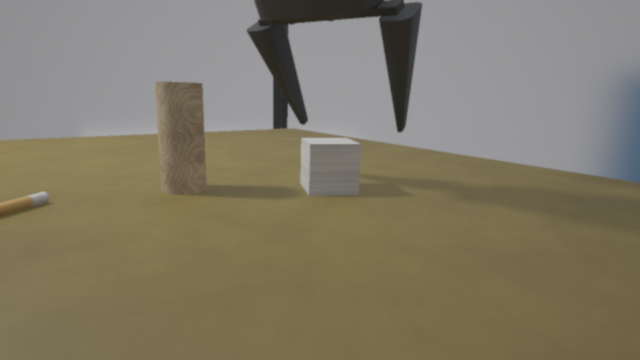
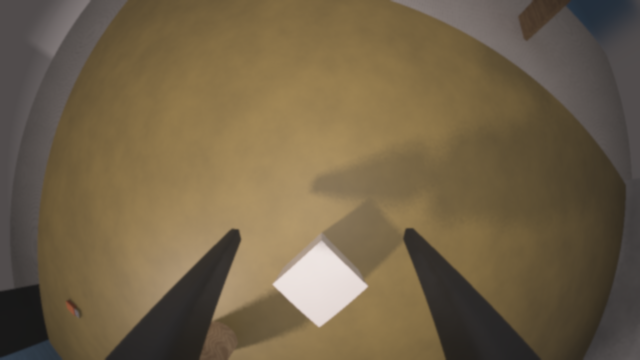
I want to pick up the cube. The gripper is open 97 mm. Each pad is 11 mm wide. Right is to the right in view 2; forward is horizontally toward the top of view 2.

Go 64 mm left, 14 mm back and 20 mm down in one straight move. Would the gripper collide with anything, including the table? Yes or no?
Yes
